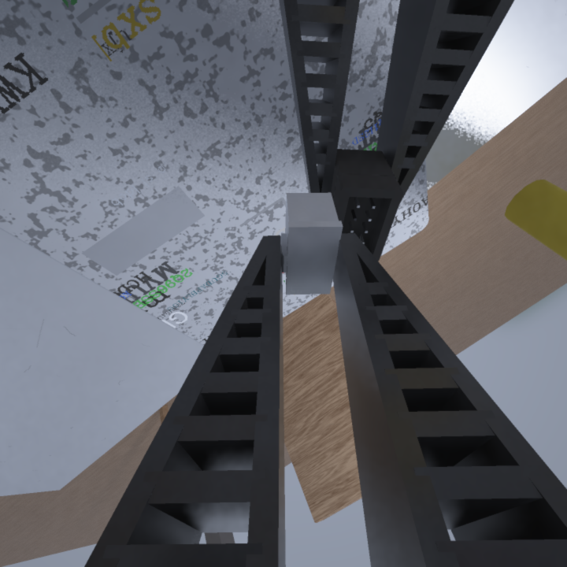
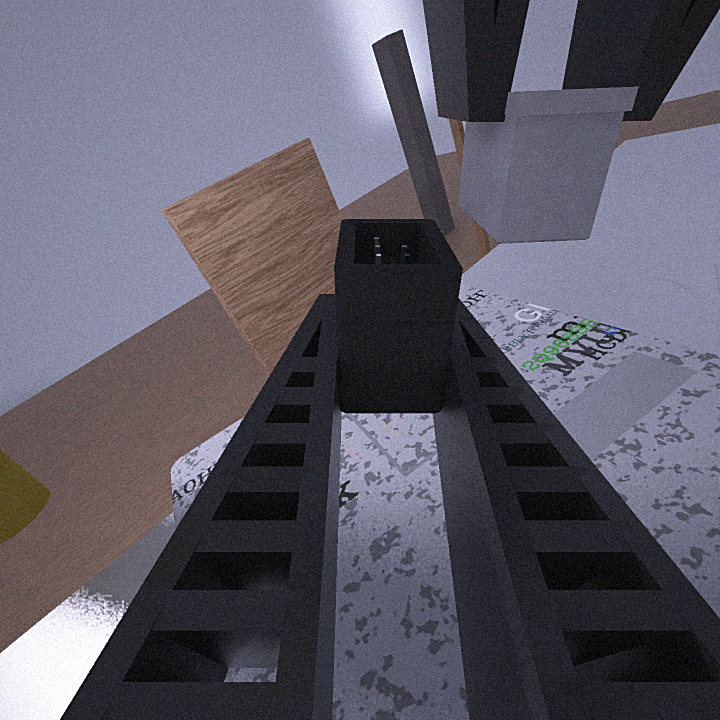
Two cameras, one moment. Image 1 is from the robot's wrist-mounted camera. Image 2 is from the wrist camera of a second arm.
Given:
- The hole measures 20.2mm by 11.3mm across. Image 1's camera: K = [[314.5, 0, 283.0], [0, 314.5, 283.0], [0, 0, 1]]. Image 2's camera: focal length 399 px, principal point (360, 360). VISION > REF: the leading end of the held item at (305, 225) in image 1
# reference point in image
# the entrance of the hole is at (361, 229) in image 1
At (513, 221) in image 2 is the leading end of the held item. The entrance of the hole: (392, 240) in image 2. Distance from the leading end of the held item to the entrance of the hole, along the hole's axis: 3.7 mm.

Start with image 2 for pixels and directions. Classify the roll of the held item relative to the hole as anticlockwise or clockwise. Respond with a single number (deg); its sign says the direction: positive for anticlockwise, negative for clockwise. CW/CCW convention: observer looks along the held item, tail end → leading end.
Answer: 2
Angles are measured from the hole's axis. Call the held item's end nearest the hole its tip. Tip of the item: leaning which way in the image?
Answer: Right
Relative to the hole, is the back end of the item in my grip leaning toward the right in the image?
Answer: No
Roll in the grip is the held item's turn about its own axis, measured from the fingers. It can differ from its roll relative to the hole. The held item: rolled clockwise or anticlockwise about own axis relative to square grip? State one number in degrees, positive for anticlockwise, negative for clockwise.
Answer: -3
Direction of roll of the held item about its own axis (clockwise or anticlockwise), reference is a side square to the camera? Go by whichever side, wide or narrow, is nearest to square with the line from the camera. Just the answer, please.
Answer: anticlockwise
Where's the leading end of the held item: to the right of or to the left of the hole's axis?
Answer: right
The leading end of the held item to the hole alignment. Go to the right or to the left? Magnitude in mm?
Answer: left, 16.8 mm
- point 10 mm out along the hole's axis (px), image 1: (368, 252)
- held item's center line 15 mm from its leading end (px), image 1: (311, 263)
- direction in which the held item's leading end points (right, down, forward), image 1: [-0.04, -0.73, 0.69]
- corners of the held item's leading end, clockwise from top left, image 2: (457, 206), (525, 203), (588, 240), (497, 244)
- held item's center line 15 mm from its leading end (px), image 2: (535, 91)
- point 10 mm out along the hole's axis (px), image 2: (395, 167)
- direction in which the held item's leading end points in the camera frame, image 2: [0.04, 0.84, 0.55]
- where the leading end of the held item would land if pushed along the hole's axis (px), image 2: (508, 247)
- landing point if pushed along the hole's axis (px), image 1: (304, 217)
